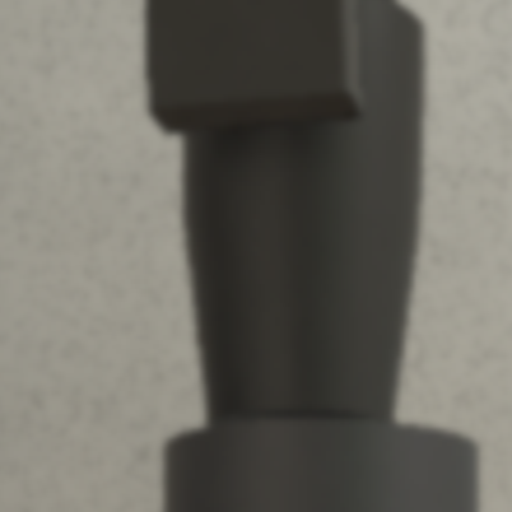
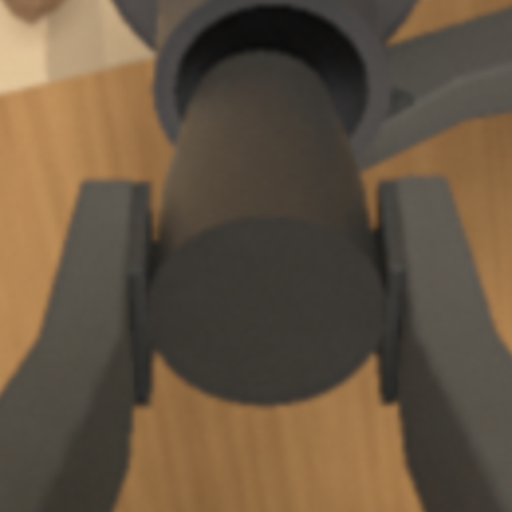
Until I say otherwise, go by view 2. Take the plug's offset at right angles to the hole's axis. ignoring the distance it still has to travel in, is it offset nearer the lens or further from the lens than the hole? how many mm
further from the lens, 2.1 mm
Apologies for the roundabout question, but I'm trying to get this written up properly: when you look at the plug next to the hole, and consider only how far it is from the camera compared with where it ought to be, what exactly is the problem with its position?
It's too far from the camera
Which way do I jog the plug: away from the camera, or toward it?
toward
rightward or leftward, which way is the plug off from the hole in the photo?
leftward
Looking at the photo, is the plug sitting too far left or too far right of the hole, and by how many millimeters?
Too far left, 1.4 mm
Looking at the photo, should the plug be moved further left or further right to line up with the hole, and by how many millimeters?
Further right, 1.4 mm
